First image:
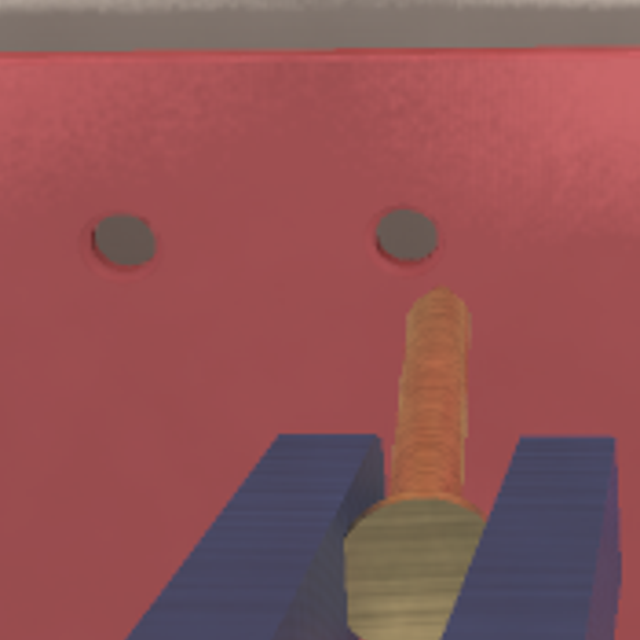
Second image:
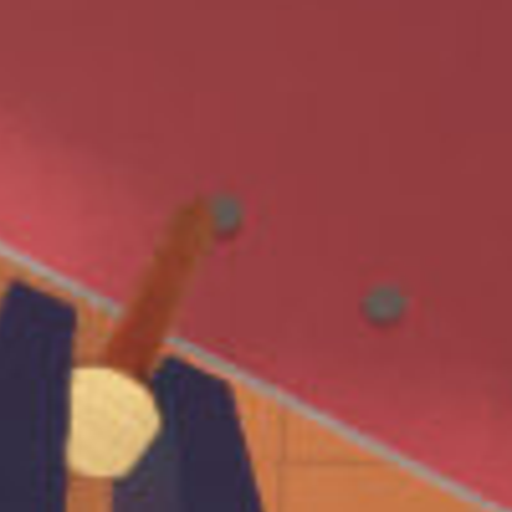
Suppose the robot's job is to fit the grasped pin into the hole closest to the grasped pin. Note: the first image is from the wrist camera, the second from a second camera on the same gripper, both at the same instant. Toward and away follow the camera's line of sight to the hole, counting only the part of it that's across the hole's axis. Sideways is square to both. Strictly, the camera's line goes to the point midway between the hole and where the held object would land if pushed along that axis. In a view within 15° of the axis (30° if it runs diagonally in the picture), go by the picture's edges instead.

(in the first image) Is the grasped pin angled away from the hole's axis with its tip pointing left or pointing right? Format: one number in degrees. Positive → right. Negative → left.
-5.3
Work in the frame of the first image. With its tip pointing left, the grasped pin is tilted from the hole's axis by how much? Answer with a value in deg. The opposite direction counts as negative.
5.3
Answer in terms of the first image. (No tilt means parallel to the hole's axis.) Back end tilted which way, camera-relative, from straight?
Toward the camera.
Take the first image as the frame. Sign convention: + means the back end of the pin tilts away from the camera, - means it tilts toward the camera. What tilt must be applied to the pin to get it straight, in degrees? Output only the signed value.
+6.2
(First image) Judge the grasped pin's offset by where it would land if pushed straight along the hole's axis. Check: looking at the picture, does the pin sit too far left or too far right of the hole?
Too far right
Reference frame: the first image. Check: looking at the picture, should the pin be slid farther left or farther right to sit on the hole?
Farther left
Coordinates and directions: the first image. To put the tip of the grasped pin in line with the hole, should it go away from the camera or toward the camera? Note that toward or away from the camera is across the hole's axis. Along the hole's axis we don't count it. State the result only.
toward
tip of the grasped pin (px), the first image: (441, 288)
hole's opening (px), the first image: (404, 241)
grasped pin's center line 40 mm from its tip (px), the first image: (422, 544)
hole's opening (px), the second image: (221, 217)
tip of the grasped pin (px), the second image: (206, 197)
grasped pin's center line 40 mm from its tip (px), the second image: (110, 397)
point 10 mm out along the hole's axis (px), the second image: (218, 260)
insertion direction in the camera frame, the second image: [0.09, -0.41, 0.91]
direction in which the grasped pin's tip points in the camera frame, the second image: [0.23, -0.40, 0.89]
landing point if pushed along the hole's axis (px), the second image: (207, 185)
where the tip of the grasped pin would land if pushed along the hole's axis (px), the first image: (447, 270)
